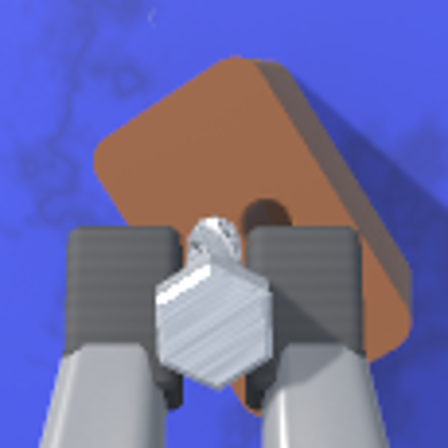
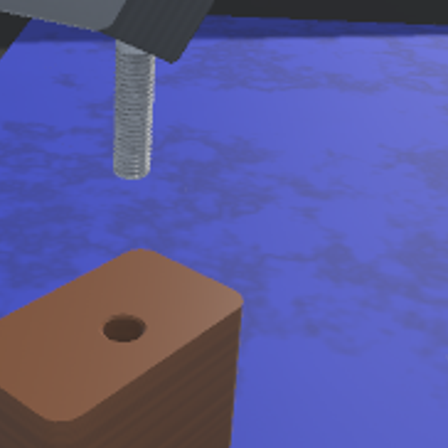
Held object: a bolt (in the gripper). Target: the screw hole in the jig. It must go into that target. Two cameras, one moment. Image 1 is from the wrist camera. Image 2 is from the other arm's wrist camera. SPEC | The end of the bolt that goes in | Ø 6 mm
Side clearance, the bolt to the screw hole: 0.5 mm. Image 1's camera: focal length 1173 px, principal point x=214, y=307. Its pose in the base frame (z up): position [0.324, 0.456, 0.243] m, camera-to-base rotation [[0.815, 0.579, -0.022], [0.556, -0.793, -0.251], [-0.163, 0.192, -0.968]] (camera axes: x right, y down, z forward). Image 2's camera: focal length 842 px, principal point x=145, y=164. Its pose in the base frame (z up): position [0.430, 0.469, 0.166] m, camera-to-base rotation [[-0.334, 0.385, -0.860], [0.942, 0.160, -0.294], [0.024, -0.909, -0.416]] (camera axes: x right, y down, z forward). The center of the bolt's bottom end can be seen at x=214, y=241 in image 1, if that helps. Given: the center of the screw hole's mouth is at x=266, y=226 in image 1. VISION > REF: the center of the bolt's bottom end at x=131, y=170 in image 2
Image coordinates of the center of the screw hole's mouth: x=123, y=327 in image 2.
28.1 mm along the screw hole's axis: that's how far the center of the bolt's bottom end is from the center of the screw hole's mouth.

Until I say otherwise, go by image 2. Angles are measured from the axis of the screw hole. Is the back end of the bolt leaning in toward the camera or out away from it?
toward
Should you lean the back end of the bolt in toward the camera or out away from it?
away
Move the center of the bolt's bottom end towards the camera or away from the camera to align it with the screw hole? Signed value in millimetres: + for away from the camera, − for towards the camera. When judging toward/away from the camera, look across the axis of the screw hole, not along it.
-3
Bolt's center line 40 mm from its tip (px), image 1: x=214, y=321
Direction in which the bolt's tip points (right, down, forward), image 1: [0.00, -0.22, 0.97]
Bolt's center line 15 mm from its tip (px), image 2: x=134, y=87
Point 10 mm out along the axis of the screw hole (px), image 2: x=123, y=277
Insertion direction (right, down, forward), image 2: [-0.02, 0.91, 0.42]
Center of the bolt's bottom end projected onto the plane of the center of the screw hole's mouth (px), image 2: x=128, y=317
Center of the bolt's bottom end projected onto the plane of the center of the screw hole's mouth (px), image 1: x=246, y=213
